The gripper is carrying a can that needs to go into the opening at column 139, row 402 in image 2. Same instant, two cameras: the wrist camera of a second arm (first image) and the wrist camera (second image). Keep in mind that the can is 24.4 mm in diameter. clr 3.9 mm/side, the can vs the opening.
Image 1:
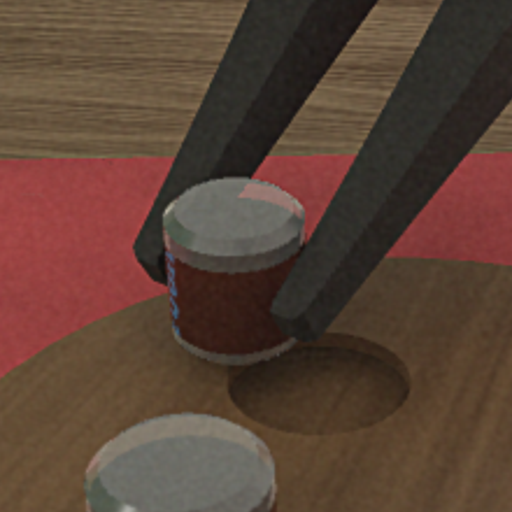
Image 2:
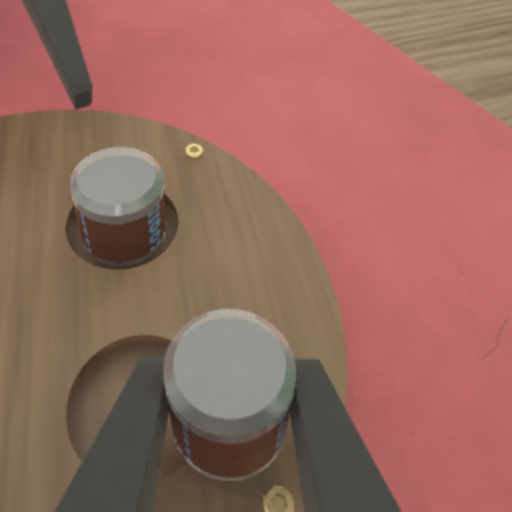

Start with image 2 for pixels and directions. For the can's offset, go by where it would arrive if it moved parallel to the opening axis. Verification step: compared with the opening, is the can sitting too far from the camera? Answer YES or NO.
NO

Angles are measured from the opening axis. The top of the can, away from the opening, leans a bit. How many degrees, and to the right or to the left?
4° to the left

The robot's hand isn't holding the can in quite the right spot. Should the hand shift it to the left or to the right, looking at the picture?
It should shift it to the left.

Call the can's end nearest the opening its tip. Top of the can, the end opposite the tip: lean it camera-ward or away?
Camera-ward
